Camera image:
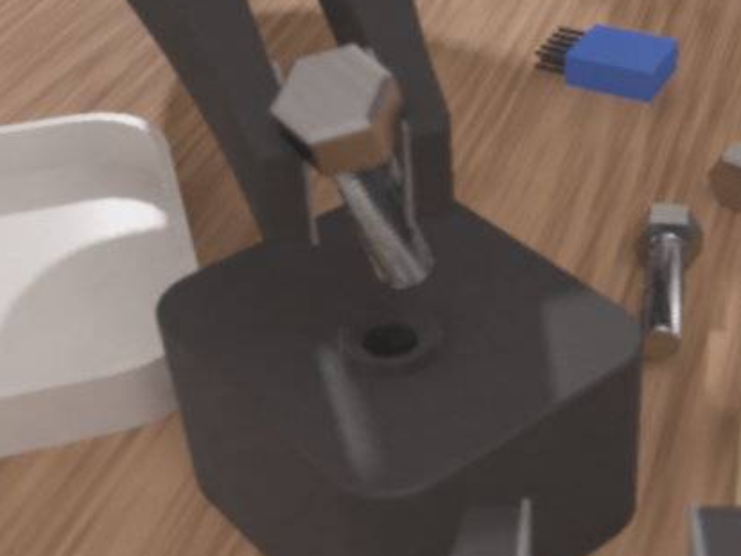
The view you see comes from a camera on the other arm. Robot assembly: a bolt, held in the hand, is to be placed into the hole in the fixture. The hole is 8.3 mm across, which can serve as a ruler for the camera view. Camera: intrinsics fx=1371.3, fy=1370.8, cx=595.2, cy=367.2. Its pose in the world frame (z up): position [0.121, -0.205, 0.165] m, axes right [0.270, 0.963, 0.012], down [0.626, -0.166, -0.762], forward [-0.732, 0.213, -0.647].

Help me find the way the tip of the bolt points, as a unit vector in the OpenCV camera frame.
[0.10, 0.46, 0.88]

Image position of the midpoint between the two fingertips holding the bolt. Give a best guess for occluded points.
[359, 187]

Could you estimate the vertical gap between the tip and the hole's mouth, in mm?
15

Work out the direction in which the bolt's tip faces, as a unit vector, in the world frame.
[-0.33, 0.21, -0.92]

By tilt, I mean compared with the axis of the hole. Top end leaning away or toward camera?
toward

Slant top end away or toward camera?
away

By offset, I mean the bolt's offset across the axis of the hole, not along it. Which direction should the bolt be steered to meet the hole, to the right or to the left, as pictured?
It should be steered to the left.

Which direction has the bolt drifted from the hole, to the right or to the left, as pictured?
It has drifted to the right.

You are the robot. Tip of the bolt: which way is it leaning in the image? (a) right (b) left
a

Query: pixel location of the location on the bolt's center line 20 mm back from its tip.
[368, 179]

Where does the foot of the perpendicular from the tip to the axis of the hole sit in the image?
[380, 247]

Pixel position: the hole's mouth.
[389, 332]

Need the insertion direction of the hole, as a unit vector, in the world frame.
[0.00, 0.00, -1.00]

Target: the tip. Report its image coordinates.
[405, 264]

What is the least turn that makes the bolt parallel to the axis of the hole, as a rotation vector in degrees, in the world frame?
[-12, -19, 0]

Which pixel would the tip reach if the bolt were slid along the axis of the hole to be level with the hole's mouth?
[413, 350]

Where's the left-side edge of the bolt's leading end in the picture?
[377, 269]

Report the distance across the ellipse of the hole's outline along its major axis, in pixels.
57

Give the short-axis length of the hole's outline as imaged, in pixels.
35

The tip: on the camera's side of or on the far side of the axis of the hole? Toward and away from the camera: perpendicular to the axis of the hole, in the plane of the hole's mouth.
Camera's side

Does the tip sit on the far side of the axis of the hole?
No
